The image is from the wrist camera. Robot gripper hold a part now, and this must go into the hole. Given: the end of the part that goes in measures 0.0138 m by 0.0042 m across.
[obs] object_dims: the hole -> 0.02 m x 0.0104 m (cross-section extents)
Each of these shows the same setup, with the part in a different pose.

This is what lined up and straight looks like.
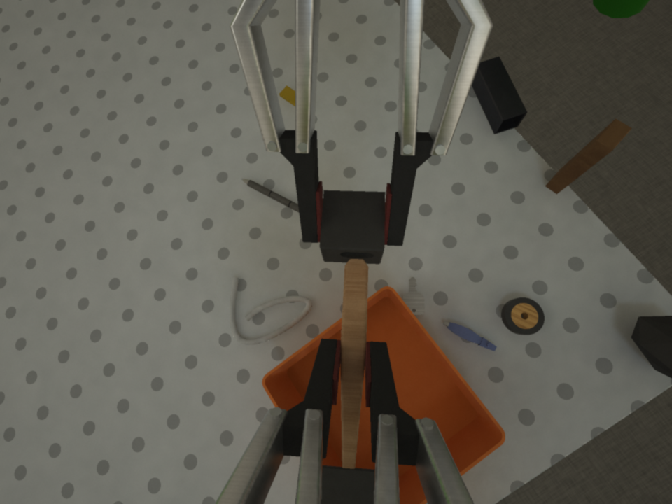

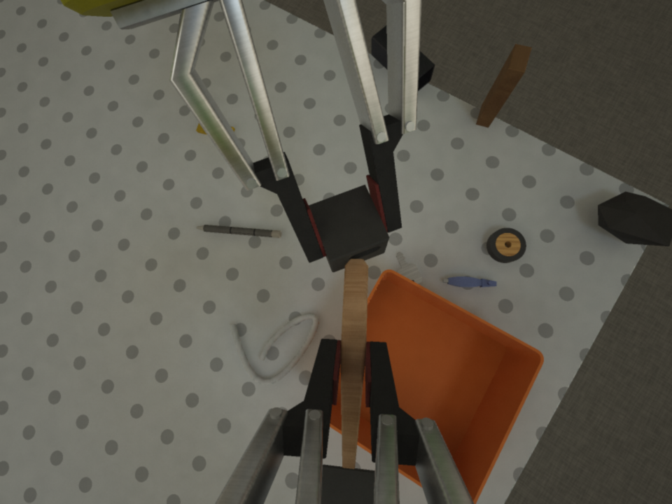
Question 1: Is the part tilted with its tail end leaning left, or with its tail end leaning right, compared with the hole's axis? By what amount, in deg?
left, 24°
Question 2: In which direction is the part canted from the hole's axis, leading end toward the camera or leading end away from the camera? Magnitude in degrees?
away, 5°

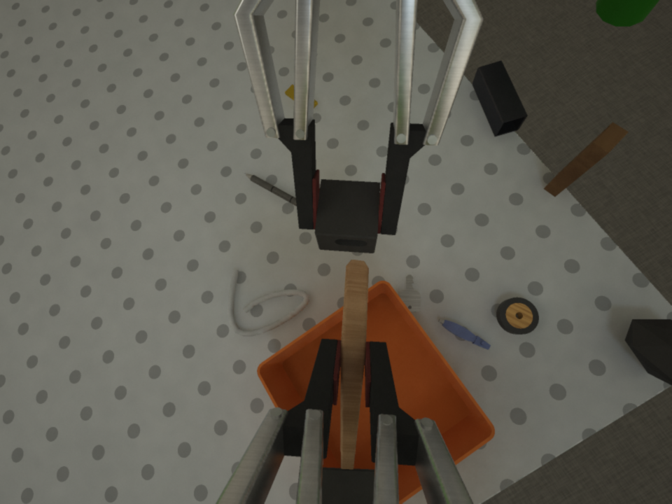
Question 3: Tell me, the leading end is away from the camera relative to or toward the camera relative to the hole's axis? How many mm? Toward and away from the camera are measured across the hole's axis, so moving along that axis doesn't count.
away, 0.1 mm
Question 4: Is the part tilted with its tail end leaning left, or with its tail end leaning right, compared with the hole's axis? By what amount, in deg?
right, 1°
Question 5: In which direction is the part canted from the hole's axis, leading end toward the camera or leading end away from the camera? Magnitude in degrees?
away, 2°

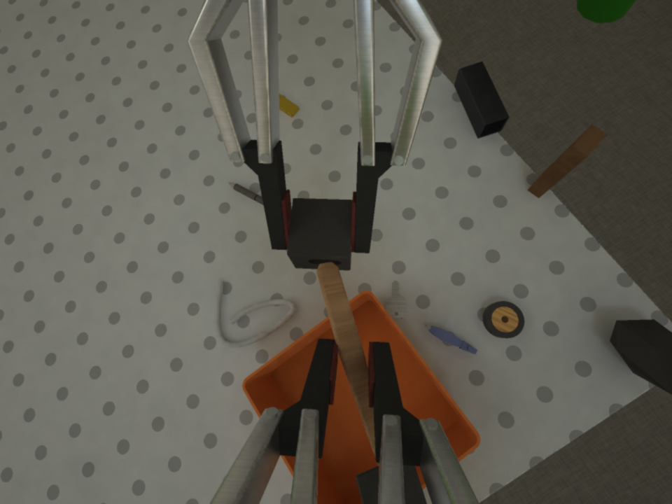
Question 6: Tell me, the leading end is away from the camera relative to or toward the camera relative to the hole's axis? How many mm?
toward, 2.2 mm
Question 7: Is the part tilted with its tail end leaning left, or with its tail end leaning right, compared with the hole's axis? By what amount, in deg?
right, 19°
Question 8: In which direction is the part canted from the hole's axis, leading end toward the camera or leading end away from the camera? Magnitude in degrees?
away, 3°

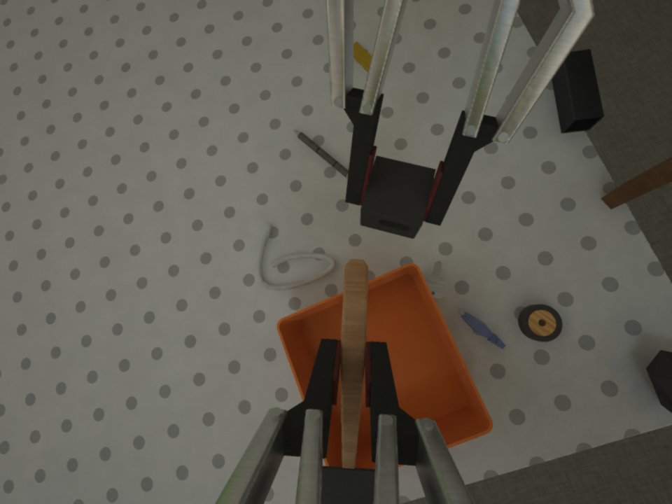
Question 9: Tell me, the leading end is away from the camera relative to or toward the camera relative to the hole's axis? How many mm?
toward, 2.3 mm
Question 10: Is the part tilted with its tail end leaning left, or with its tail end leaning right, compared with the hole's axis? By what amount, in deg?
right, 13°
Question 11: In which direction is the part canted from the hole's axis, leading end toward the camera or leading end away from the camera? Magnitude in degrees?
away, 5°

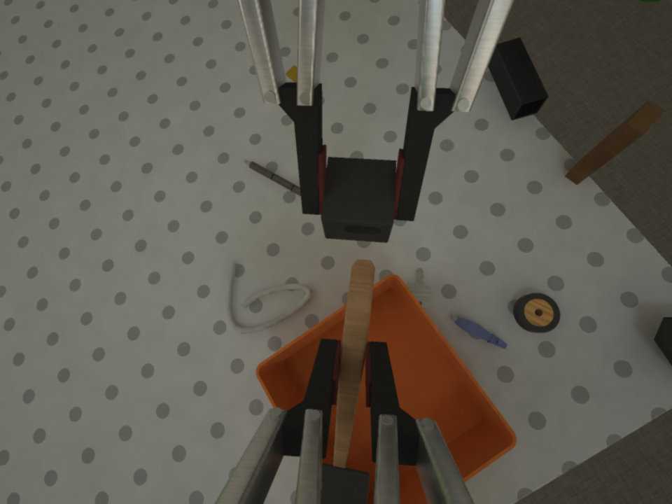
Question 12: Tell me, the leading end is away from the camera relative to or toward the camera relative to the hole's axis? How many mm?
away, 23.6 mm
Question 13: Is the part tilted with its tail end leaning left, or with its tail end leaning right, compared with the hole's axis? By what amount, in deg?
left, 3°
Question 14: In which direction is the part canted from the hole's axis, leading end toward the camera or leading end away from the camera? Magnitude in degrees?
0°

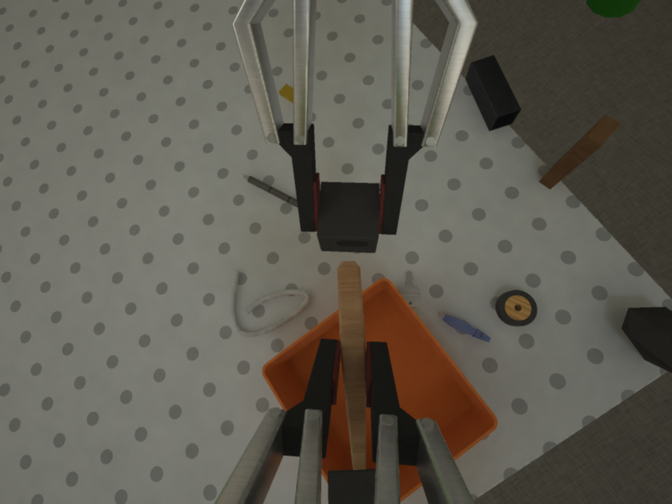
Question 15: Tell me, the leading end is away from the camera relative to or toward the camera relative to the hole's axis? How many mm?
toward, 0.7 mm
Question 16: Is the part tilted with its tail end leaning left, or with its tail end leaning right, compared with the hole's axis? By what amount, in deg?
right, 5°
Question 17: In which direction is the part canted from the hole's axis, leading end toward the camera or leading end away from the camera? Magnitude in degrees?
away, 6°
